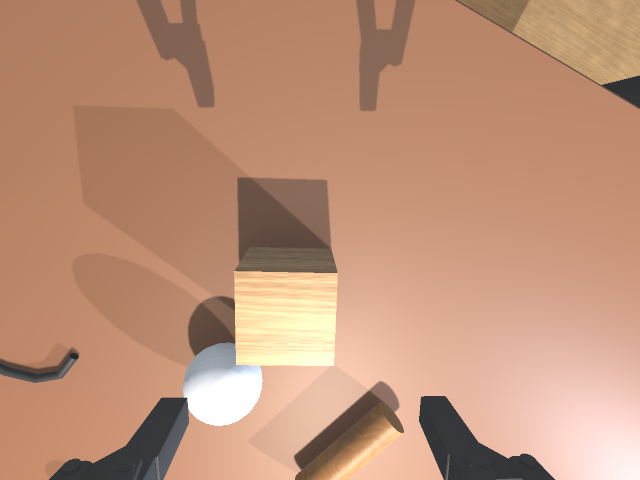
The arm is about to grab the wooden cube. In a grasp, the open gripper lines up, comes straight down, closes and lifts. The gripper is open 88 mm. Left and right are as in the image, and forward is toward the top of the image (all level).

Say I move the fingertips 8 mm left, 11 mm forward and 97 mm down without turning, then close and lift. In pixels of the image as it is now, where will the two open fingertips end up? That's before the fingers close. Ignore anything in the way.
(223, 291) and (362, 291)

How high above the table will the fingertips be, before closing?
53 mm

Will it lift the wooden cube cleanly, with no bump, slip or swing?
Yes
